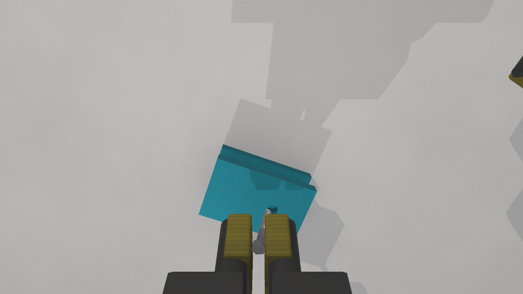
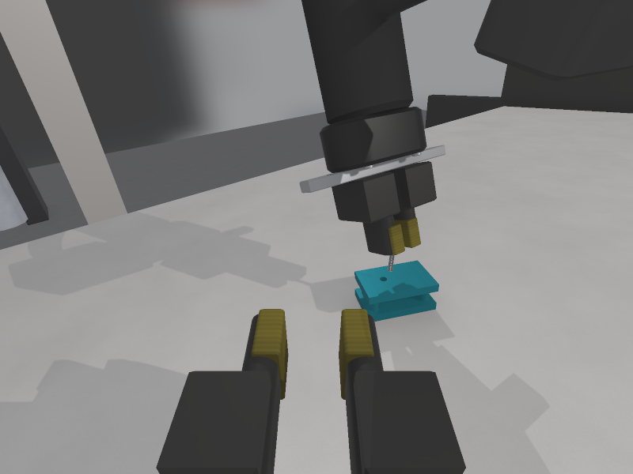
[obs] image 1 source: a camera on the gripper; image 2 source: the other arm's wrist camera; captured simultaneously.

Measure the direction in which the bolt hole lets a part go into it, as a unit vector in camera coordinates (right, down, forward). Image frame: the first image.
[0.00, -0.31, 0.95]
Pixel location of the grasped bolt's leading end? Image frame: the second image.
[390, 270]
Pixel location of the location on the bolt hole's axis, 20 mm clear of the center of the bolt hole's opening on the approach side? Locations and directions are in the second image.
[384, 252]
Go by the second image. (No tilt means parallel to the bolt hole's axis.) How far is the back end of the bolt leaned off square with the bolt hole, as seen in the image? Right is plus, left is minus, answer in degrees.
4°
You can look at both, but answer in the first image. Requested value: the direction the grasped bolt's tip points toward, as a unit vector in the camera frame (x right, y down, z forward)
[0.17, -0.37, 0.91]
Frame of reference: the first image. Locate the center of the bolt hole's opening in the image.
[272, 209]
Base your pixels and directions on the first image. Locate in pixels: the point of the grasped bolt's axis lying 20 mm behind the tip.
[259, 244]
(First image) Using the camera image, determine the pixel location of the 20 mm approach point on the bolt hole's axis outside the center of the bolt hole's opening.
[274, 237]
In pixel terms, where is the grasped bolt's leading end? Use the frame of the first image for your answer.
[267, 212]
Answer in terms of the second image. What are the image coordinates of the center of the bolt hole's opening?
[383, 279]
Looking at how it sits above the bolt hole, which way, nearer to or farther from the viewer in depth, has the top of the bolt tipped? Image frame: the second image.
Away from the viewer
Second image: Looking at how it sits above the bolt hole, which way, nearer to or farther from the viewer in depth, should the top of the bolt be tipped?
Toward the viewer
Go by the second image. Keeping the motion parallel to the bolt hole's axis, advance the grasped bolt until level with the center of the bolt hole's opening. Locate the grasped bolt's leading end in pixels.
[389, 280]
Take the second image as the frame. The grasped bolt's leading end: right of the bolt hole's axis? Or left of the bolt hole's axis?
Right
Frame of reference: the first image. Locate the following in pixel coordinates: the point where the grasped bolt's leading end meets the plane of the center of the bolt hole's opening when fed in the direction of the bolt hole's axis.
[267, 203]
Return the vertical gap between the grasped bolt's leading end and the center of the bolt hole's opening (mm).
7.3 mm
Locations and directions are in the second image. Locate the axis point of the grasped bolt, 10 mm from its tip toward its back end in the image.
[391, 255]
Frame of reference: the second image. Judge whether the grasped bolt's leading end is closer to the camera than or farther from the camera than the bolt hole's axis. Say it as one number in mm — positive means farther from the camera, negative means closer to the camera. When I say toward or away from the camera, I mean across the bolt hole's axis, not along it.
-0.8
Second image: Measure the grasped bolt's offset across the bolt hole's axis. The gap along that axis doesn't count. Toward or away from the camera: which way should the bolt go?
Away from the camera
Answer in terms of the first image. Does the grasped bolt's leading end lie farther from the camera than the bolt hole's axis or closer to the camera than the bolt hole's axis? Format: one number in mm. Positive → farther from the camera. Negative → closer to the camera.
-3.3
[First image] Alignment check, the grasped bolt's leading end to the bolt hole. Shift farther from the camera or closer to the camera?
Farther
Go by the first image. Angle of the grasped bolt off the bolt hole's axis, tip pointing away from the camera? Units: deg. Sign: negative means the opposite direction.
-4
